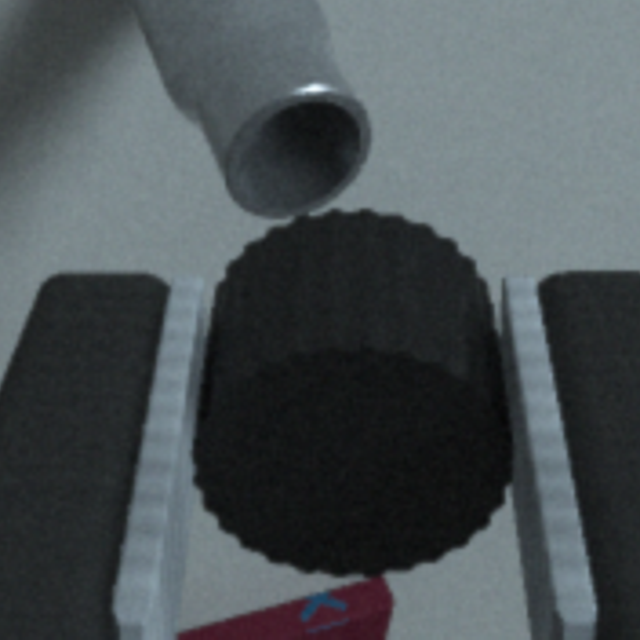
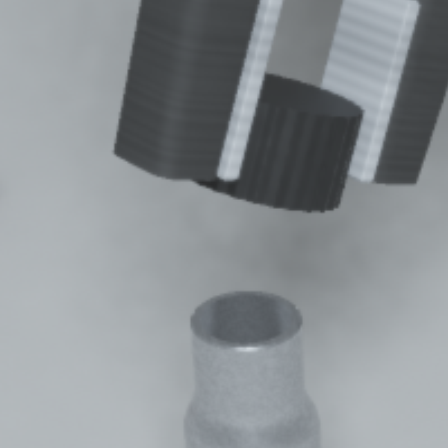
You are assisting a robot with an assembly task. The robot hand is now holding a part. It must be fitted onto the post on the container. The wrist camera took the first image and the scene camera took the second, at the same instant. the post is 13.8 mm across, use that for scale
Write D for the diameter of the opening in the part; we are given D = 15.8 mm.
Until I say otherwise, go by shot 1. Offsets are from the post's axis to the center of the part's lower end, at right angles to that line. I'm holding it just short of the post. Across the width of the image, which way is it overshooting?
To the left.

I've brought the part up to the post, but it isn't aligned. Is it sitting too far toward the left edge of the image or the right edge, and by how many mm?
The left edge, 2.2 mm

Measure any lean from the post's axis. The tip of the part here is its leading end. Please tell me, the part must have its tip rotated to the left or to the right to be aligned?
To the left.

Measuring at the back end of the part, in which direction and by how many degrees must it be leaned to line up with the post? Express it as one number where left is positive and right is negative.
-20°

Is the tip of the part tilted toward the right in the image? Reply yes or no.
yes

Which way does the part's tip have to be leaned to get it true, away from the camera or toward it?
Toward

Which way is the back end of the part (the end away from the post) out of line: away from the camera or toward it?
Toward it

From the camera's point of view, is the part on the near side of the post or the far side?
The near side.
